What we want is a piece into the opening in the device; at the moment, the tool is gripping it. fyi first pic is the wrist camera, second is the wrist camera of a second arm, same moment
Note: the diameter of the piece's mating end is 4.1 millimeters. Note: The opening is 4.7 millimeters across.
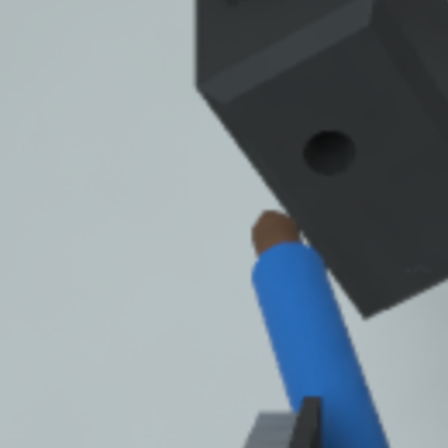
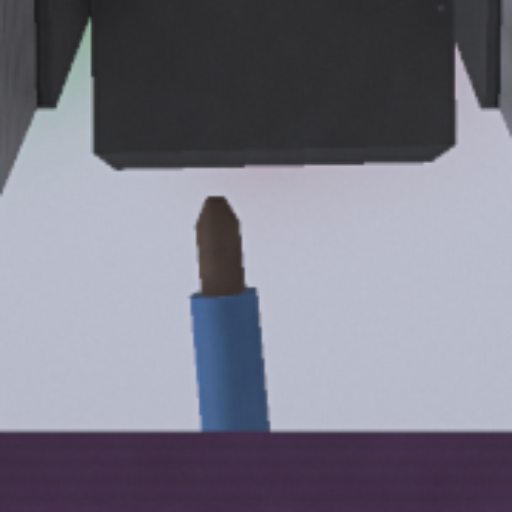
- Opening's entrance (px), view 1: x=329, y=153
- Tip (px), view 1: x=269, y=217
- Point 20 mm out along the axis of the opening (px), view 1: x=341, y=284
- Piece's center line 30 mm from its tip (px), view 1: x=341, y=432
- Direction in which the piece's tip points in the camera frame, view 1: [-0.22, -0.61, 0.76]
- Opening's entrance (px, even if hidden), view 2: x=222, y=144
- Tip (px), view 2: x=215, y=196
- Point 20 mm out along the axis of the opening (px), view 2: x=224, y=370
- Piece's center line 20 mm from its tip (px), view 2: x=235, y=421
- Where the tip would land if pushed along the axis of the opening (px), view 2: x=214, y=131
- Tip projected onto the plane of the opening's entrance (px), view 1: x=267, y=180
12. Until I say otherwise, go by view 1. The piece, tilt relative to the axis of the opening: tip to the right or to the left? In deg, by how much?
Left, 9.0 deg
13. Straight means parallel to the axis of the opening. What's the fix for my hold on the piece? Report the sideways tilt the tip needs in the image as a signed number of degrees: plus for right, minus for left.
9.0°
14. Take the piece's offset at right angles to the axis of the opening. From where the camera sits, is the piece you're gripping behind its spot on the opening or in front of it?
Behind
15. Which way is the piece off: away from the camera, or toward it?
away
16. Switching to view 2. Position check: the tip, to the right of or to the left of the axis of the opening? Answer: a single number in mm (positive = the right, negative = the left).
-0.7
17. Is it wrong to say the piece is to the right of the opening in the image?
Yes
